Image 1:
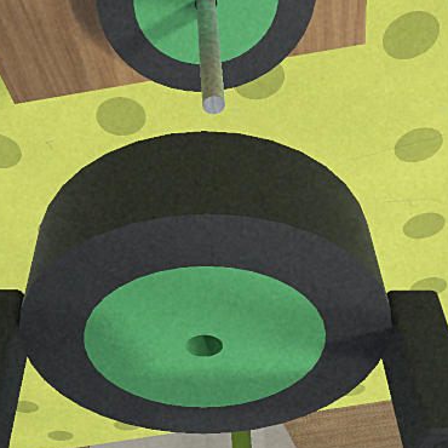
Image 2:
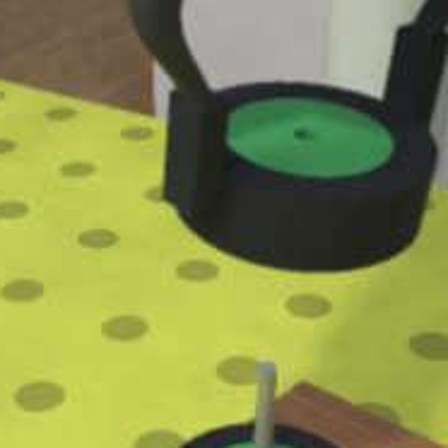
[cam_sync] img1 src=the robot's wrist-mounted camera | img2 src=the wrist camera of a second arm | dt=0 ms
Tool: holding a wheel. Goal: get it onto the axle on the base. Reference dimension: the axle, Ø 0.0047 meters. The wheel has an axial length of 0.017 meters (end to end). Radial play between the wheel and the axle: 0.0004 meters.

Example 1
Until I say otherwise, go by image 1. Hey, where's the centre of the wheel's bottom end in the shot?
(202, 260)

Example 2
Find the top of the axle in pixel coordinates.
(213, 105)

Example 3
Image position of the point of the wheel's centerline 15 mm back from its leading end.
(203, 335)

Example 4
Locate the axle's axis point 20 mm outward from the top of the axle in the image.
(219, 174)

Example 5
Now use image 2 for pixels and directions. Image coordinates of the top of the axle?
(267, 366)

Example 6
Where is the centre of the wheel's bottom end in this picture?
(295, 207)

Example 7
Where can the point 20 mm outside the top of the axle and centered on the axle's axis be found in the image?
(271, 295)

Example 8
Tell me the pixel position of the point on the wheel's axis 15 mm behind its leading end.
(305, 143)

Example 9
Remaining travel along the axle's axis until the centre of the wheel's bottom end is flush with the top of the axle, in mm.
41.9 mm

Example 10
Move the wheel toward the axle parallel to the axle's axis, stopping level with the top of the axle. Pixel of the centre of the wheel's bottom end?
(285, 364)

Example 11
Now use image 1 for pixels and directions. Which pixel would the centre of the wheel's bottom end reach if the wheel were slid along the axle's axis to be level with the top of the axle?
(194, 97)

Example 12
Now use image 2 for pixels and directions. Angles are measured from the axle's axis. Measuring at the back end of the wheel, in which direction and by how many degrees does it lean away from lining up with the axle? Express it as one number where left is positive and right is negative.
-5°

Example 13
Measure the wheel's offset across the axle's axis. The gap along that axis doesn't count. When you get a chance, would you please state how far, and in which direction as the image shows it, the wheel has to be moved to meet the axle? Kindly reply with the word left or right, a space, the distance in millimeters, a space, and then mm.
left 4.3 mm

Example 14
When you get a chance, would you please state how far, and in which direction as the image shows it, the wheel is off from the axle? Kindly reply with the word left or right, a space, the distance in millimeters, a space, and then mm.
right 4.3 mm

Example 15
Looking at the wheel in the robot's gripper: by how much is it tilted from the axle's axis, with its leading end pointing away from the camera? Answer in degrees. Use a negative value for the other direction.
3

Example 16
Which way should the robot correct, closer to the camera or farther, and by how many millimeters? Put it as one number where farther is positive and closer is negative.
-1.3 mm

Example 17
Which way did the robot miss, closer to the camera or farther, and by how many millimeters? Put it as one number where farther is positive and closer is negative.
+1.3 mm
